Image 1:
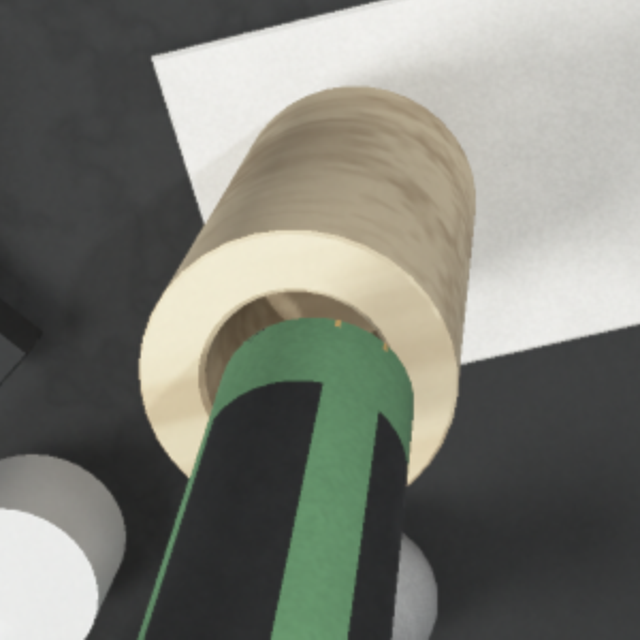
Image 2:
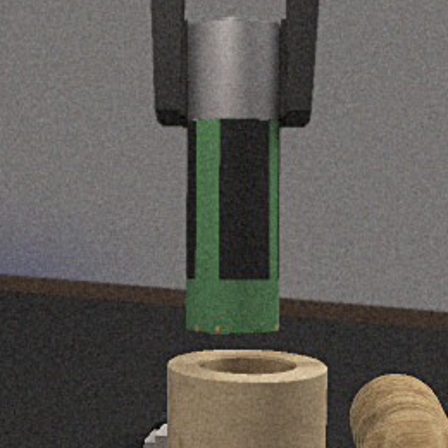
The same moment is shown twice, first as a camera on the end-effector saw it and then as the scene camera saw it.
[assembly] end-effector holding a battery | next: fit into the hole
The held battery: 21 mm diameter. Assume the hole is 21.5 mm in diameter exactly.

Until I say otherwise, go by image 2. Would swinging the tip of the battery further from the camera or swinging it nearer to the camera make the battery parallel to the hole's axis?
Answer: further

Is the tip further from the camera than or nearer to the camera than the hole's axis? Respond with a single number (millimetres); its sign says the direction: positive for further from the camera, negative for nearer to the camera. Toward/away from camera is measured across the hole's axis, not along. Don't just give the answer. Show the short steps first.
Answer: Image 2: tip at (232, 330), hole at (247, 364)
Image 1: tip at (317, 400), hole at (298, 381)
Let g be the gap along the axis, d the offset away from image 2's camera, and s the offset to the right in image 2
s ≈ -3.5 mm
In image 2 it looks 7.5 mm out along the axis: 0.98 g + 0.2 d = 7.5
In image 1 it looks 1.3 mm out along the axis: 0.48 g + 0.82 d + 0.32 s = 1.3
Solving: g = 8.0 mm, d = -1.7 mm
Answer: -1.7
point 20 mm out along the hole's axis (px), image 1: (267, 475)
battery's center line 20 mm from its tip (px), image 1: (291, 523)
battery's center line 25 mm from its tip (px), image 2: (232, 221)
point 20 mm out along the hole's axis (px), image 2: (248, 278)
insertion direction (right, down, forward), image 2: [0.00, 0.99, 0.13]
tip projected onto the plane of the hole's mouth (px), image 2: (231, 365)
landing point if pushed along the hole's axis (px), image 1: (327, 365)

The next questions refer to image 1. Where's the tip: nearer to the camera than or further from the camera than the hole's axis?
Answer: nearer

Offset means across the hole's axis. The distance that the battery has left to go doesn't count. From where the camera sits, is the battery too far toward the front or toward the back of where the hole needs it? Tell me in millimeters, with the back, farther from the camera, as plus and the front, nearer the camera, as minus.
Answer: -2.9 mm

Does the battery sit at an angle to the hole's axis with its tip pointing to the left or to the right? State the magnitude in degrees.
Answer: 3° left

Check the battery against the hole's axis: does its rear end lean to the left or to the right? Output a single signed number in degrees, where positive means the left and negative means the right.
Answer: -3
